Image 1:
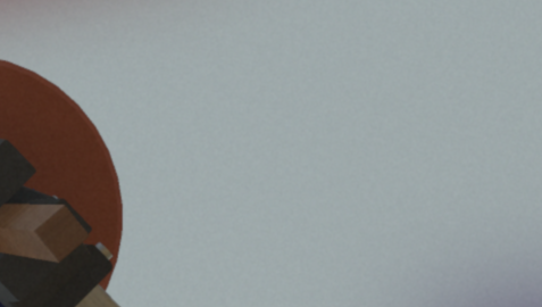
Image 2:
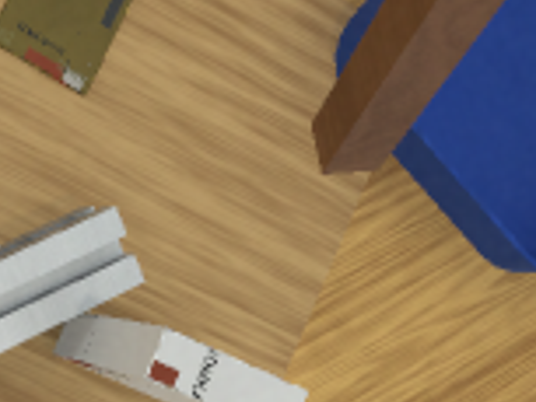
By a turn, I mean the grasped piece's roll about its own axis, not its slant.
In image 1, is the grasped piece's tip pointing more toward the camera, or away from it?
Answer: Toward

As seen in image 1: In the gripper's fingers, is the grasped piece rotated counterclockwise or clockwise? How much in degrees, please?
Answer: Clockwise, 5 degrees

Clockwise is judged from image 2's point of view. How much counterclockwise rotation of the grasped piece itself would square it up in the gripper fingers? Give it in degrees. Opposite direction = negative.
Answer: -5

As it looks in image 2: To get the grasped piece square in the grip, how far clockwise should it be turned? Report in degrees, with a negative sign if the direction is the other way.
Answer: 5
